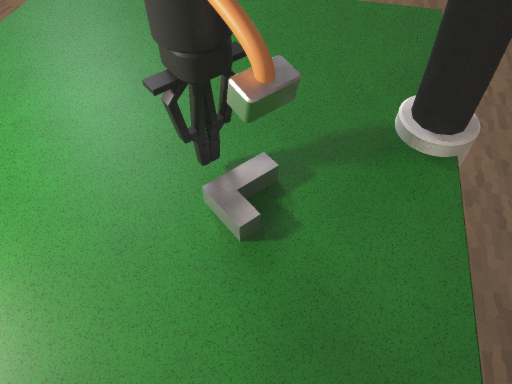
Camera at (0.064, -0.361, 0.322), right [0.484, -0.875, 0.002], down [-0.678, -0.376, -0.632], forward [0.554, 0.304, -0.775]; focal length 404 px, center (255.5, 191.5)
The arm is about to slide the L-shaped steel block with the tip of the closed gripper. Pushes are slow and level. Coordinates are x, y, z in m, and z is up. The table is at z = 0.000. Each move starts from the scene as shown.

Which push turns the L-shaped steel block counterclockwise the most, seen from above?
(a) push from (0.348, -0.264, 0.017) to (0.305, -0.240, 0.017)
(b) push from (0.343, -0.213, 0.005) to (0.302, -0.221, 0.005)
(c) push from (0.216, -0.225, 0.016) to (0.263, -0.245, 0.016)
(c)

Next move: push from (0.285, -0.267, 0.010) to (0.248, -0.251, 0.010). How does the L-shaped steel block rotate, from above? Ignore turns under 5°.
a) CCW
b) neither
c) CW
c

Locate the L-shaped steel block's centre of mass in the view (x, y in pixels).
(240, 193)

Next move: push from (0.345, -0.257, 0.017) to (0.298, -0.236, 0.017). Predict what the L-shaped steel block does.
It slides along with almost no turn.

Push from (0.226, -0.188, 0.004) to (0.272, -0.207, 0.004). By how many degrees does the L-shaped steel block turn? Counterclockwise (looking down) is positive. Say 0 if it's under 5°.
-23

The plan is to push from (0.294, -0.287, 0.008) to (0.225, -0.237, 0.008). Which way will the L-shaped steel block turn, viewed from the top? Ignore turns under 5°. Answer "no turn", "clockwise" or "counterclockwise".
clockwise

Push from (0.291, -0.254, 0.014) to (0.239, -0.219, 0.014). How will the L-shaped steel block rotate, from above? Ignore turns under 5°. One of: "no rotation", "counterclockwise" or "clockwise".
clockwise

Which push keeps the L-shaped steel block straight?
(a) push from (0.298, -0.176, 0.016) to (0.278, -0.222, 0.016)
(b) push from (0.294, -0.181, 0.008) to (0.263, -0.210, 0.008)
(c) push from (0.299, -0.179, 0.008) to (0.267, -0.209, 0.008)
(a)
